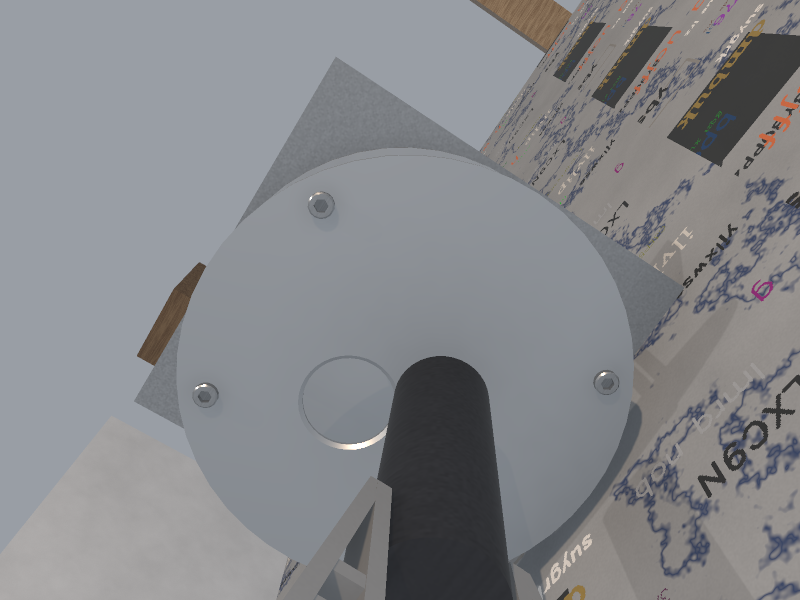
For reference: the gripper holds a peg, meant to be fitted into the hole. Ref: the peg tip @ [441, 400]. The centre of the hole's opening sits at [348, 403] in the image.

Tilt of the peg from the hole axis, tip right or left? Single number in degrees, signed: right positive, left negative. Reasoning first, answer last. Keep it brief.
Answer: Tip at [441, 400]
50 mm back along its center line: [436, 508]
If it were straight, that would be at [464, 505]
The difference has a component of 27.8 px left
At about 5.42 px/mm, that's 27.8 / 5.42 = 5.1 mm
Its back end leans asin(5.1 / 50) = 6° that way, so its tip points right
Final answer: 6
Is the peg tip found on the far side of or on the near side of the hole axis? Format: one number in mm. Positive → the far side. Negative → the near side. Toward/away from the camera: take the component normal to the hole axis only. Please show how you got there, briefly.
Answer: Tip at [441, 400], hole at [348, 403]
Gap along the axis ≈ 12.9 mm
Pushed straight in, it lands at [437, 382]
Its miss has a component of 15.7 px to the near side
Scale that way ≈ 3.49 px/mm
Offset = 15.7 / 3.49 = 4.5 mm
Final answer: -4.5
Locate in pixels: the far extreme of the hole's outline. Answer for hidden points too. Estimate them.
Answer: [352, 445]
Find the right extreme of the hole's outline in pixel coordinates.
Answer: [395, 400]
